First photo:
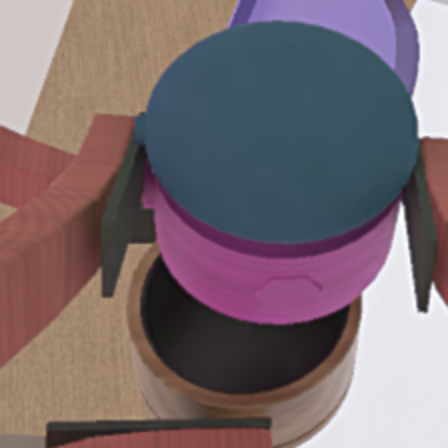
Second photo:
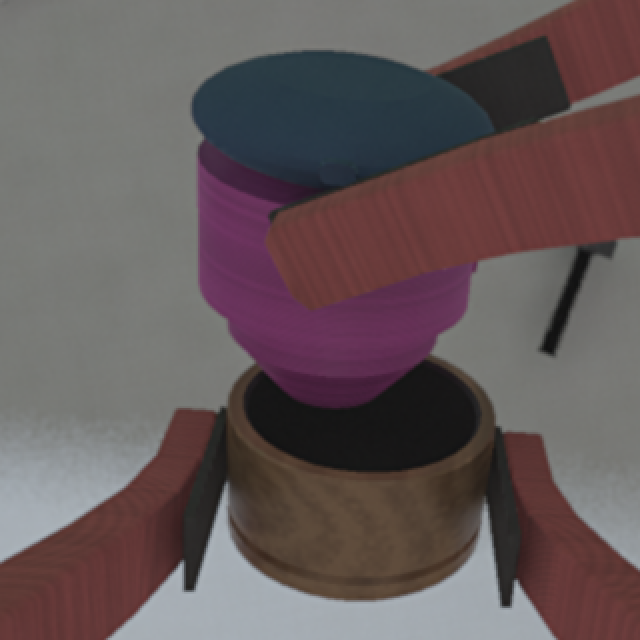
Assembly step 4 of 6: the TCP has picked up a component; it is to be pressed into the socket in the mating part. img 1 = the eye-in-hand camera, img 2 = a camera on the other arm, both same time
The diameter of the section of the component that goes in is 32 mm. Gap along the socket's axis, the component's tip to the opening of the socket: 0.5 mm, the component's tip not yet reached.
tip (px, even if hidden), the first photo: (273,269)
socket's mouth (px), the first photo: (246,298)
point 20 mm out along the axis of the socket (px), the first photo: (245,237)
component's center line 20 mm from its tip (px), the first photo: (278,207)
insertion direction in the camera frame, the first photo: [-0.13, 0.62, 0.78]
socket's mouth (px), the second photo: (364,404)
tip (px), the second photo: (330,381)
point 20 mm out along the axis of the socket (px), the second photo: (372,289)
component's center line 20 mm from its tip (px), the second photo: (337,265)
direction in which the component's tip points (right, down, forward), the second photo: [-0.14, 0.84, 0.52]
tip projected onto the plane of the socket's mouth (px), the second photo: (330,384)
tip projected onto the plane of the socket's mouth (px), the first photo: (273,270)

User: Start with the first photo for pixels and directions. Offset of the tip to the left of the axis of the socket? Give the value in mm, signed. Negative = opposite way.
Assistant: -5

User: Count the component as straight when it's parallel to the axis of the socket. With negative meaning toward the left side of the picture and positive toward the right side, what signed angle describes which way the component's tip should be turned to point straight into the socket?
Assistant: +2°

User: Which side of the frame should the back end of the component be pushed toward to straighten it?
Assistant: Left

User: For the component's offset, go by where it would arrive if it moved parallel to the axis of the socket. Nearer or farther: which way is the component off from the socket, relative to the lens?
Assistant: Farther

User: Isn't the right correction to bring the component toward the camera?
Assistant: Yes
